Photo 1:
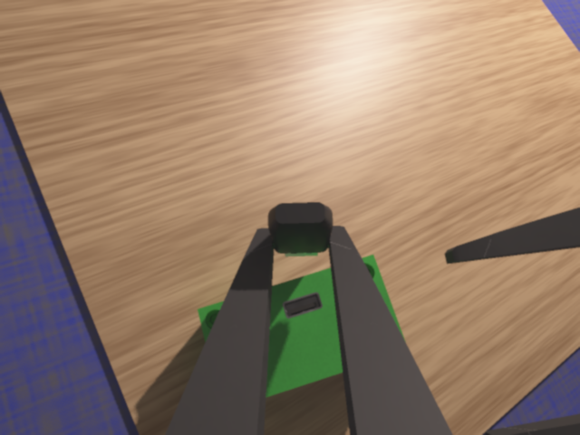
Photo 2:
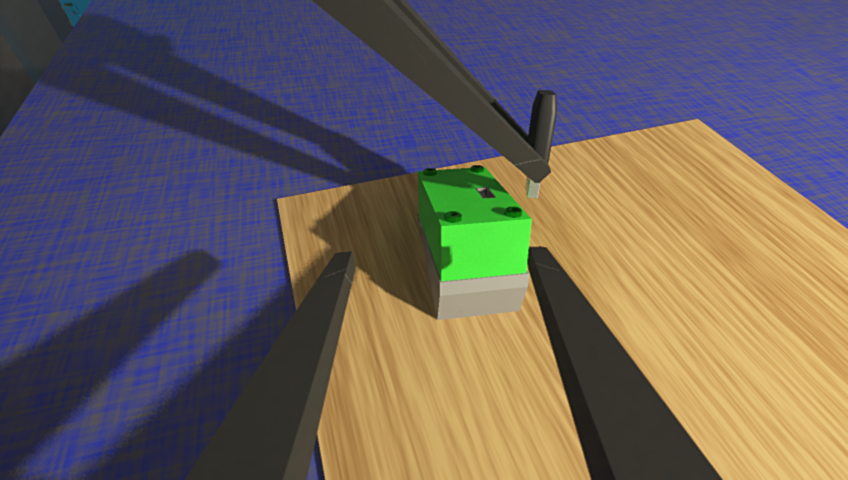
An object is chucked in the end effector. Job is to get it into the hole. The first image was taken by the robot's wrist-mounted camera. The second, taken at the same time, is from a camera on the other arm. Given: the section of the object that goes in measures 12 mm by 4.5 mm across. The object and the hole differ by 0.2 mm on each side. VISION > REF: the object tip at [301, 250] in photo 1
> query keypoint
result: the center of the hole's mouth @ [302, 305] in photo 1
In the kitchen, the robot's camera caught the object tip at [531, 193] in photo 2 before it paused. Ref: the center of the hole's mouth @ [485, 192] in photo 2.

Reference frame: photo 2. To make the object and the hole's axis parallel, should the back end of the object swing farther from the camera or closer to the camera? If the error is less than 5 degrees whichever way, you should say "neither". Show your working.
Tip at [531, 193]
30 mm back along its center line: [542, 123]
If it were straight, that would be at [537, 123]
The difference has a component of 0.2 px farther from the camera
At about 0.55 px/mm, that's 0.2 / 0.55 = 0.4 mm
Its back end leans asin(0.4 / 30) = 1° that way, so its tip points closer to the camera
Answer: neither
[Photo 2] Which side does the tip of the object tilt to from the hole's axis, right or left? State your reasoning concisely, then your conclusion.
Tip at [531, 193]
30 mm back along its center line: [542, 123]
If it were straight, that would be at [537, 123]
The difference has a component of 4.2 px right
At about 2.56 px/mm, that's 4.2 / 2.56 = 1.6 mm
Its back end leans asin(1.6 / 30) = 3° that way, so its tip points left
Answer: left
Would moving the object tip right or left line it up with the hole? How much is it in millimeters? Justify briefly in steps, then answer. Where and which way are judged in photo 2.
Tip at [531, 193], hole at [485, 192]
Gap along the axis ≈ 0.3 mm
Pushed straight in, it lands at [531, 194]
Its miss has a component of 45.4 px right
Scale that way ≈ 2.33 px/mm
Offset = 45.4 / 2.33 = 19.5 mm
Answer: left, 19.5 mm
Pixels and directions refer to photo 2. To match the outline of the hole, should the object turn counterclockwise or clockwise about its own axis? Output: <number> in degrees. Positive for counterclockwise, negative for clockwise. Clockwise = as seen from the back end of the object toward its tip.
+16
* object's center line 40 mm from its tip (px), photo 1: [300, 215]
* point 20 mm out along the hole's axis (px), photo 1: [303, 301]
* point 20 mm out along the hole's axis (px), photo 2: [487, 147]
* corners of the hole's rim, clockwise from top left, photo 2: [476, 188], [487, 187], [494, 197], [483, 198]
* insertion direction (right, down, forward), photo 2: [0.02, 0.89, 0.46]
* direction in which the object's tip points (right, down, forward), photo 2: [-0.04, 0.89, 0.45]
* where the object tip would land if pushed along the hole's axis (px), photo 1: [301, 250]
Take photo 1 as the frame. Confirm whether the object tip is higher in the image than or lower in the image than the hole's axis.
higher
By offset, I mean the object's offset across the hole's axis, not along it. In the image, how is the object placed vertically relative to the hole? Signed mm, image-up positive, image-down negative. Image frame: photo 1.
+19.6 mm
